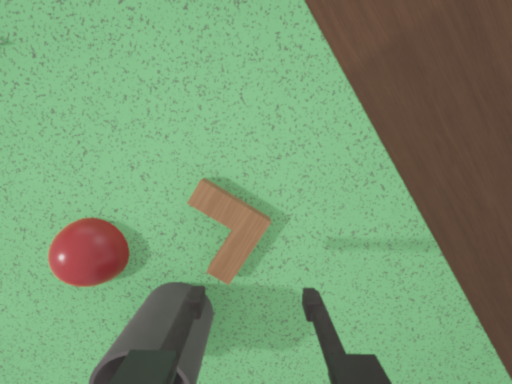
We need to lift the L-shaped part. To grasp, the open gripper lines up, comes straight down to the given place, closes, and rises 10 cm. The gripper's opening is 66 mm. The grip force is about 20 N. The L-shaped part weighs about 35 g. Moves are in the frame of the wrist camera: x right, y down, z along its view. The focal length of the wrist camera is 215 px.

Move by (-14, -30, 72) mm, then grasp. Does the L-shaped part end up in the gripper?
Yes

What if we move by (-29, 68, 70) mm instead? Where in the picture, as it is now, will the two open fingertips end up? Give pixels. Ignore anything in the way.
(192, 329) and (258, 330)

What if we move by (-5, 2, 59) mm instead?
(214, 267) and (283, 268)

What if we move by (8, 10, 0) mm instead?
(217, 308) and (313, 310)

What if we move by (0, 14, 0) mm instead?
(205, 315) and (301, 316)
